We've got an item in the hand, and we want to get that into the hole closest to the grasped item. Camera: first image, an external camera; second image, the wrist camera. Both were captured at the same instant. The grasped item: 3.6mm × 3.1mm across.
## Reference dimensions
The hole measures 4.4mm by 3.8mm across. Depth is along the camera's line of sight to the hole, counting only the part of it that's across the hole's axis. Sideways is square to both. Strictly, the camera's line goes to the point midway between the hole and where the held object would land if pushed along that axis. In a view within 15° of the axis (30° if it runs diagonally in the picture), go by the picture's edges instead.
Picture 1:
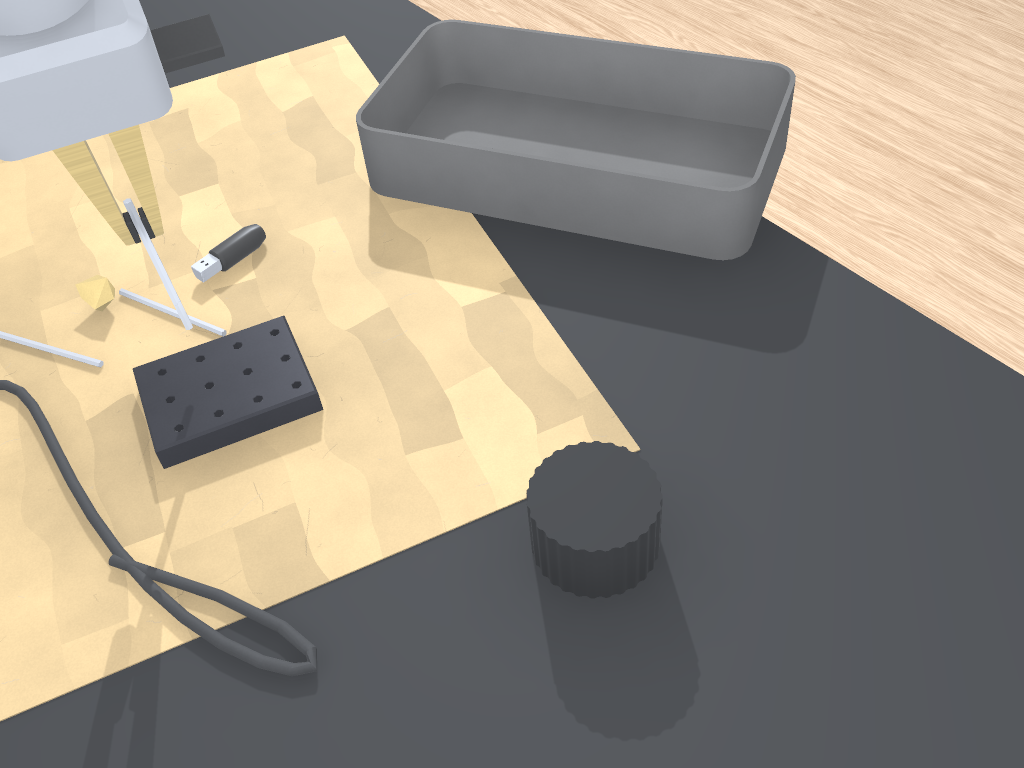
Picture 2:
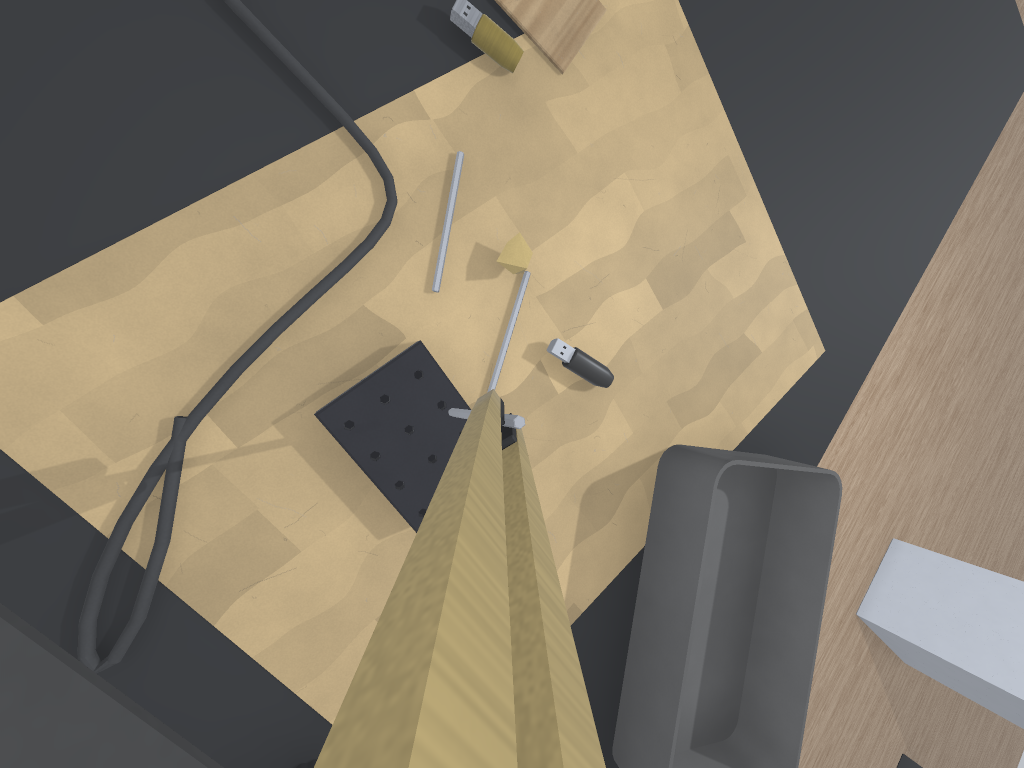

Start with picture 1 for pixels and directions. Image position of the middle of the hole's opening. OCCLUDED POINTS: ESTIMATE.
(200, 358)

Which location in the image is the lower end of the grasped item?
(189, 327)

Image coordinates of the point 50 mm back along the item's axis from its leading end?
(144, 235)

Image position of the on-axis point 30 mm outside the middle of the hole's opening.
(179, 310)

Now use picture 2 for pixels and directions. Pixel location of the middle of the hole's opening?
(441, 405)

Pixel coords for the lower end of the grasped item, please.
(452, 412)

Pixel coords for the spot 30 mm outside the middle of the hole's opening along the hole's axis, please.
(457, 413)

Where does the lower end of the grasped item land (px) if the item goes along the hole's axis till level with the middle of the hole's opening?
(442, 407)

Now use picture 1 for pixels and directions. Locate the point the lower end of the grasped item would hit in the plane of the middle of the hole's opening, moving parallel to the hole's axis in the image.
(202, 358)

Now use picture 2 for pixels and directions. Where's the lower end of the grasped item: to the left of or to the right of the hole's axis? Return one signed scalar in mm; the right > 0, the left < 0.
0.5

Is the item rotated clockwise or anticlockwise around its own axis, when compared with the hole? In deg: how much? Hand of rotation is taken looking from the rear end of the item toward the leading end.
Can't tell exactly from this view: probably between 9.0° clockwise and 21.0° anticlockwise. I'd look again from closer, or from another side.

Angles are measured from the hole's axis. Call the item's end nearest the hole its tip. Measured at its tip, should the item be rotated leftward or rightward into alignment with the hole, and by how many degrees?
Rightward, 2.1°

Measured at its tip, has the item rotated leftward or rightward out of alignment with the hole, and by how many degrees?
Leftward, 2.1°

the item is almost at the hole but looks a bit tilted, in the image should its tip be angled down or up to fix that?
its tip should be angled up.

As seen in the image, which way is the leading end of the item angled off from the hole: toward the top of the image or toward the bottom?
bottom

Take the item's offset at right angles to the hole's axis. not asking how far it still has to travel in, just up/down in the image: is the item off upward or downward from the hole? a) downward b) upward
a

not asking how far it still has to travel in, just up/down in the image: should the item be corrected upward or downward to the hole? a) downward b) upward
b

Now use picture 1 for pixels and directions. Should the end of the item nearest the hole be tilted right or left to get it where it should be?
left

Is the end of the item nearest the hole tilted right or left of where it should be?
right
